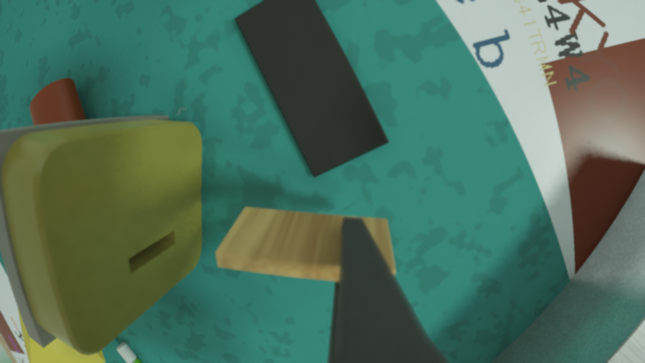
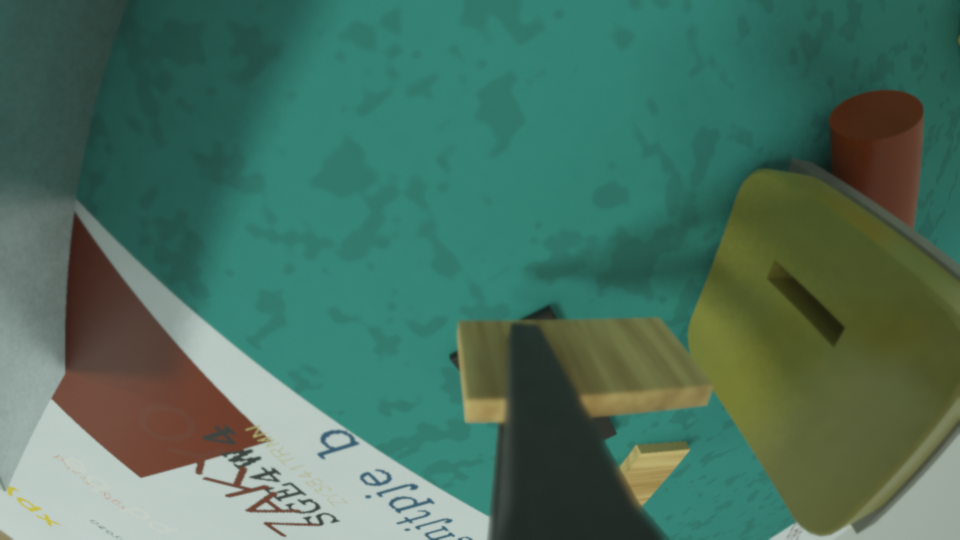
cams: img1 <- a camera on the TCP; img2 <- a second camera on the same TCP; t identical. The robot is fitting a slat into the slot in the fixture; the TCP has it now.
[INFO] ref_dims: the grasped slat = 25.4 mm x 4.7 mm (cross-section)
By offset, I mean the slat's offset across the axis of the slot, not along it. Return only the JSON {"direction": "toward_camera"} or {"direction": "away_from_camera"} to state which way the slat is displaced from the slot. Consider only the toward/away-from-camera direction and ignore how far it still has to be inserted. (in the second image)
{"direction": "away_from_camera"}
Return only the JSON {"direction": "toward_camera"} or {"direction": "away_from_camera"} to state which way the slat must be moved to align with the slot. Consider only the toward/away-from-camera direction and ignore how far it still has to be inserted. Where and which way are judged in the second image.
{"direction": "toward_camera"}
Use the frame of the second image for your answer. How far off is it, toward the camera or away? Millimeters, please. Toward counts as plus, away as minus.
-8 mm
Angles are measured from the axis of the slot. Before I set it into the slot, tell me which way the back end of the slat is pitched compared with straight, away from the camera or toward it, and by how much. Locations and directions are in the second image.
Away from the camera by 5°
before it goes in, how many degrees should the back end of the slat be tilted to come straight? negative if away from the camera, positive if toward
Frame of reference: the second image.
+5°
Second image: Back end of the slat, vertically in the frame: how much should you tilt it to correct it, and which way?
2°, down
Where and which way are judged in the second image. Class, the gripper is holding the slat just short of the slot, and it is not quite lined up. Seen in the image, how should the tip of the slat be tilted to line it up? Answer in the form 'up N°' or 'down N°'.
up 2°
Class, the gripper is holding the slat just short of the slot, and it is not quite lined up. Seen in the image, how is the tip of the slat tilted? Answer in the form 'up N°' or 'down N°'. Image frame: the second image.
down 2°
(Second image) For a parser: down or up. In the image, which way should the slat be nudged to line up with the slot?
up
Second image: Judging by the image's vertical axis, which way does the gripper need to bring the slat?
Up
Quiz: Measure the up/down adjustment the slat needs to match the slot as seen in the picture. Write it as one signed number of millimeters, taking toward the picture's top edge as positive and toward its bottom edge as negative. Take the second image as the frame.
+9 mm
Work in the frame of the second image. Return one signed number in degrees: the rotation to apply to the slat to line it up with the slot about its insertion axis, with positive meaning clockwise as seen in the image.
9
